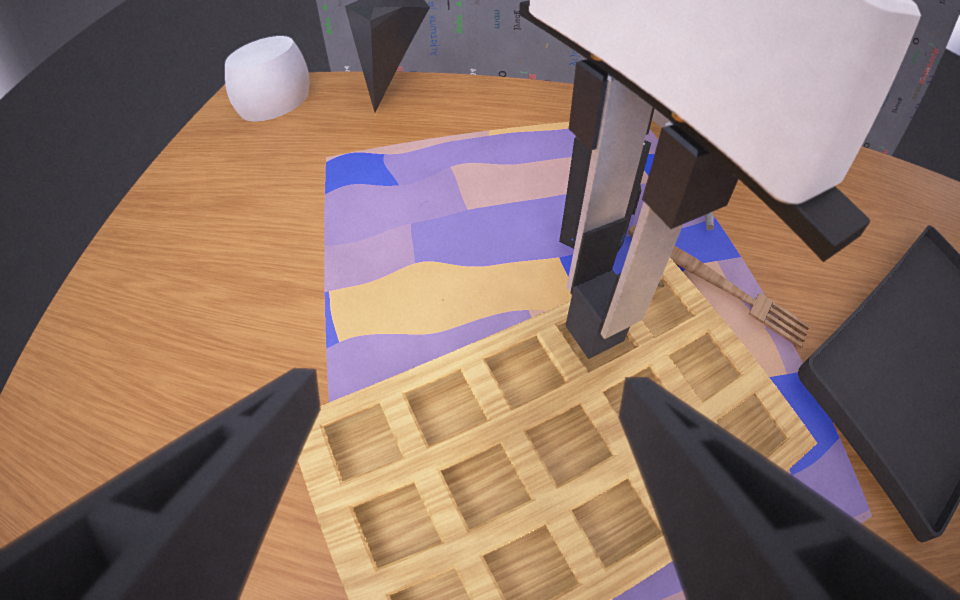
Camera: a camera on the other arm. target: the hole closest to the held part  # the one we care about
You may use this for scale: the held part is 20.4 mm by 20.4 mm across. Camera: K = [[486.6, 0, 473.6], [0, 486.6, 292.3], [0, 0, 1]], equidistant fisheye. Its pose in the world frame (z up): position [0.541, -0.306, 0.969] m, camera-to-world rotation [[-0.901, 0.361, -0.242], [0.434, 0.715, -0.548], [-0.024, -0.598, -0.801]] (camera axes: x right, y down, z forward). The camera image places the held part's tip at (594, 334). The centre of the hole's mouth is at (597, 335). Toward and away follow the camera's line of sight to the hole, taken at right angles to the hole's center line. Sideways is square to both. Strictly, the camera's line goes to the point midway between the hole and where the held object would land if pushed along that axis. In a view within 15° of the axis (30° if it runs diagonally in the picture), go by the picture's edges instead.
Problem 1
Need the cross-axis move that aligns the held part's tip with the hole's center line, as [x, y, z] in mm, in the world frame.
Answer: [-1.3, 0.7, 0.0]
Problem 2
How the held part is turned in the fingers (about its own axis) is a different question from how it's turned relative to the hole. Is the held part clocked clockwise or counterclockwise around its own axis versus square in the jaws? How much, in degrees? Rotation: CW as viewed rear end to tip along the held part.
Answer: 0.0°
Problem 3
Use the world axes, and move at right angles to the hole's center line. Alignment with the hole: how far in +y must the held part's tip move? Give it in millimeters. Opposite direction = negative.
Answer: 0.7
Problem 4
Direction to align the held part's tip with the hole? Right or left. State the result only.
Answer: Right
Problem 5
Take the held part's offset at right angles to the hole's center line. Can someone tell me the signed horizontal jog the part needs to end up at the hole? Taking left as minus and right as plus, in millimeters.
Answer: +1.4 mm
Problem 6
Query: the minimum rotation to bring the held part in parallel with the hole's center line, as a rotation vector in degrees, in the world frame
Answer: [0, -1, 0]
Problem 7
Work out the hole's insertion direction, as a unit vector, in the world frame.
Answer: [0.00, 0.00, -1.00]
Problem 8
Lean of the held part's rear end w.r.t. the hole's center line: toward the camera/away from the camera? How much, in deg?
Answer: Toward, 0.5°
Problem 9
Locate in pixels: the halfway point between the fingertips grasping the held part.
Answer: (604, 304)
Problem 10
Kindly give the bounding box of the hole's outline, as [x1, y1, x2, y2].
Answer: [557, 303, 636, 369]
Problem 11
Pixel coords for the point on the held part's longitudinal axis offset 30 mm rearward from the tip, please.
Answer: (606, 296)
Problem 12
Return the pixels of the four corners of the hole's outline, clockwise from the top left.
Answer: (557, 324), (604, 303), (636, 345), (588, 369)
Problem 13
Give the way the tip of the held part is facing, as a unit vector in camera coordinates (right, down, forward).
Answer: [0.03, 0.59, 0.80]
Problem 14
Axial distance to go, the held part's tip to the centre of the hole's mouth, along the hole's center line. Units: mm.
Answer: 0.7 mm
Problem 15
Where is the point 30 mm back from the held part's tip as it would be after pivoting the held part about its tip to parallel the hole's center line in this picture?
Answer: (606, 296)
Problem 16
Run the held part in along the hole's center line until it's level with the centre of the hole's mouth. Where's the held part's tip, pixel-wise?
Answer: (594, 335)
